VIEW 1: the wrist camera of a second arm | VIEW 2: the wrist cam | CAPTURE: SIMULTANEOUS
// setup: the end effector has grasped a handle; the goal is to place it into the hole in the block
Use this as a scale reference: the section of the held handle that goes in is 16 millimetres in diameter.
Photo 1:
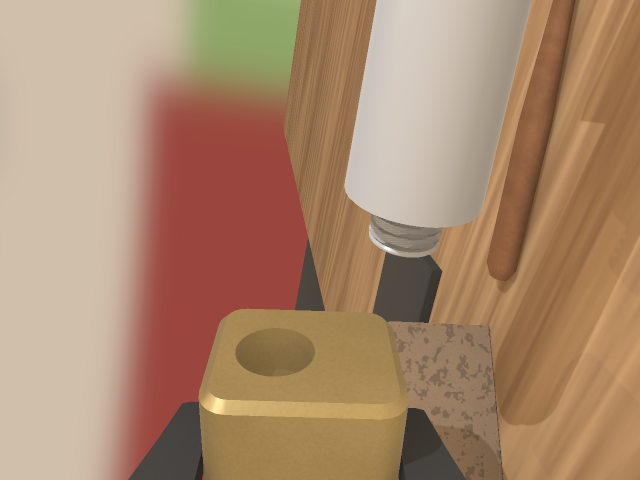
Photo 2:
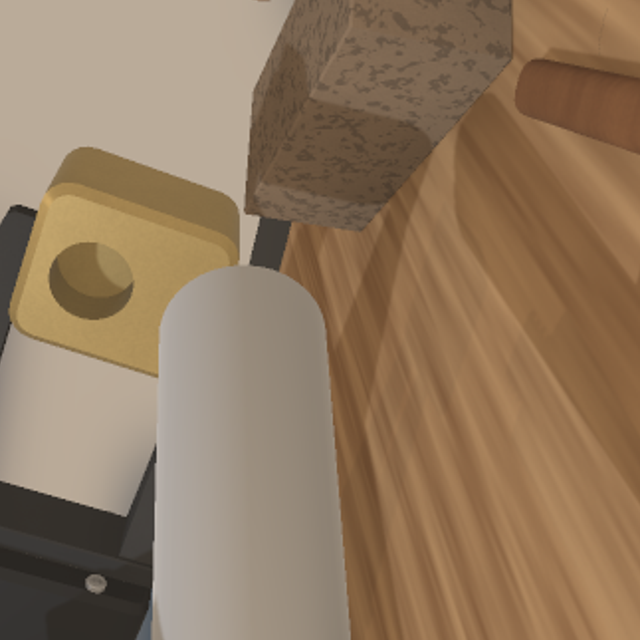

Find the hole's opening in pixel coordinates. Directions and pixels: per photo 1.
(275, 350)

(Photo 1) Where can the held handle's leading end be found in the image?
(403, 239)

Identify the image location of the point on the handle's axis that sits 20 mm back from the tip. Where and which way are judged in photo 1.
(420, 154)

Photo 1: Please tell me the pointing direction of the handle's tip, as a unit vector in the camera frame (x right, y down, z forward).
[-0.10, 0.85, 0.51]

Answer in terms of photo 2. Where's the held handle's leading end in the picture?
(241, 304)

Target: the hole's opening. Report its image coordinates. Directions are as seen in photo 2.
(91, 281)

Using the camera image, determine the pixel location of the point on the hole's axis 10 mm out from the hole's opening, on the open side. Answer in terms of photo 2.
(84, 301)

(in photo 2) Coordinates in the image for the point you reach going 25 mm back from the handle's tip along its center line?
(244, 383)

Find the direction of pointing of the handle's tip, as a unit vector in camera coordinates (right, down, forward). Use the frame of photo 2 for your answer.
[-0.06, -0.51, 0.86]

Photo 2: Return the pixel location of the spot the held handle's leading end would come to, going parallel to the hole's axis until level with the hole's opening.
(242, 263)

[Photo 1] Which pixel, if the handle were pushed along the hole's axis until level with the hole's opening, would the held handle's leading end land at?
(393, 318)

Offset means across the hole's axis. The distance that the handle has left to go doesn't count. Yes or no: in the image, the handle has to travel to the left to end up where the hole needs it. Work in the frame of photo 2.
Yes

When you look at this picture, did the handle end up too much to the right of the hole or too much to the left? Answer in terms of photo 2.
right

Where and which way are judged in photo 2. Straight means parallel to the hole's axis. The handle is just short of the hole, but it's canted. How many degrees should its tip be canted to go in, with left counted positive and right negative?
-2.2°

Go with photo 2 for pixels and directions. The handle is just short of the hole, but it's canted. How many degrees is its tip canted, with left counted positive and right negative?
+2.2°

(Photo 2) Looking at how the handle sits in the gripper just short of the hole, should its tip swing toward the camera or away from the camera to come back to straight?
Its tip should swing 6.6° away from the camera.

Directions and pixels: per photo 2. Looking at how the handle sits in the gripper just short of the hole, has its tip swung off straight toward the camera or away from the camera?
Its tip has swung 6.6° toward the camera.

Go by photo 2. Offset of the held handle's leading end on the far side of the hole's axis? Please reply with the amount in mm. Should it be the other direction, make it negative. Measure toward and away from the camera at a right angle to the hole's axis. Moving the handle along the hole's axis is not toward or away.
-9.7

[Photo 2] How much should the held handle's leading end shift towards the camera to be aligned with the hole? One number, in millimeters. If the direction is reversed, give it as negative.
-9.7

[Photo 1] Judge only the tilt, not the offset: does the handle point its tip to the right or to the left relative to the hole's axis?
left
